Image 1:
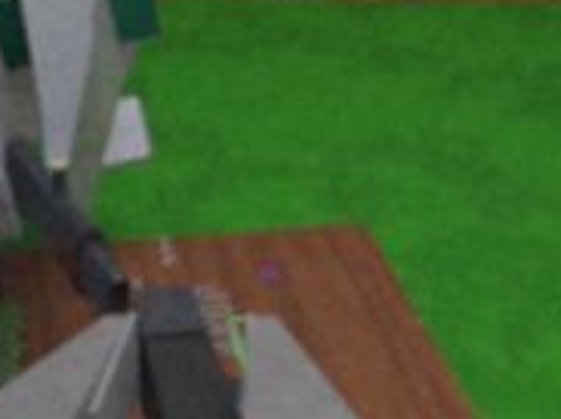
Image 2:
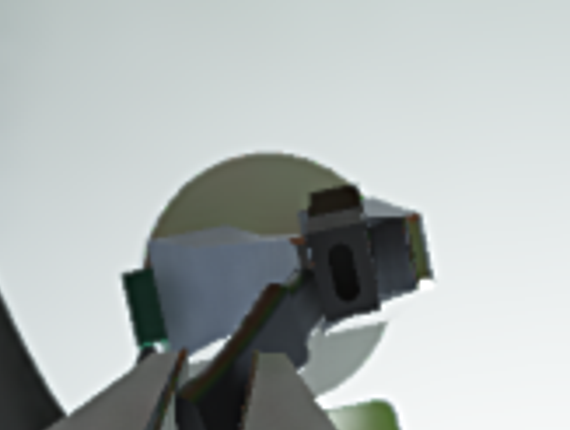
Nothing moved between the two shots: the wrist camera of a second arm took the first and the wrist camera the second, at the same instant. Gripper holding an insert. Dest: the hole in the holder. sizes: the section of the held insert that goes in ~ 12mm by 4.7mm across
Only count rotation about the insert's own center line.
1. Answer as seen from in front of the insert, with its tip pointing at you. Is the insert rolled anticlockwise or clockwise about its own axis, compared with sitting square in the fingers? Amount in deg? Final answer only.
18 degrees clockwise
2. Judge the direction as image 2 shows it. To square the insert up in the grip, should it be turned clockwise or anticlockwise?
Clockwise
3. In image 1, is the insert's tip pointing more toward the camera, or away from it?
Toward
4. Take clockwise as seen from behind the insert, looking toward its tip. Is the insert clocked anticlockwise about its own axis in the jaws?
Yes
